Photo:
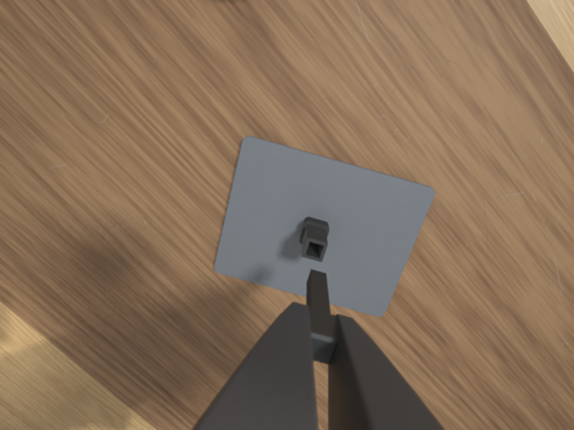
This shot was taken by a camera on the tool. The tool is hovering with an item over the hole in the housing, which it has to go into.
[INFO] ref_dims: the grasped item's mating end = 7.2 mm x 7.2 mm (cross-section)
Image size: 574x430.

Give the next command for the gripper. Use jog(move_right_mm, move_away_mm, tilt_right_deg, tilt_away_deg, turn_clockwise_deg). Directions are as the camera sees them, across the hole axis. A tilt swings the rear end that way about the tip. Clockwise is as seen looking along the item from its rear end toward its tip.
jog(-0.3, -0.1, 0, 0, 0)
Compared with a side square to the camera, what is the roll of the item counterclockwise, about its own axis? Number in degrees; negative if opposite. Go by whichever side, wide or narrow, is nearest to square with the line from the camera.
-19
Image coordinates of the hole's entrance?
(314, 250)
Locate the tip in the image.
(316, 277)
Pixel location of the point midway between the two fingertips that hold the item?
(318, 320)
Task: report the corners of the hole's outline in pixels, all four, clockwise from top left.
(309, 241), (324, 245), (319, 258), (305, 254)
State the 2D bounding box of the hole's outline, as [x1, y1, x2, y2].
[305, 241, 324, 258]
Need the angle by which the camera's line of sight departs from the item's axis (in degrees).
28
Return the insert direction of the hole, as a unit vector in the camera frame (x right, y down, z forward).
[0.06, -0.30, 0.95]
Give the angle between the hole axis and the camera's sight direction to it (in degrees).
23
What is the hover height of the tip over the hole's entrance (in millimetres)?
31.0
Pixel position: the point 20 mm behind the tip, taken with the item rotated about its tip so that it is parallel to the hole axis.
(317, 301)
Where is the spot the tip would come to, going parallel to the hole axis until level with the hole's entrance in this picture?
(315, 250)
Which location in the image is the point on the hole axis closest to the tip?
(315, 277)
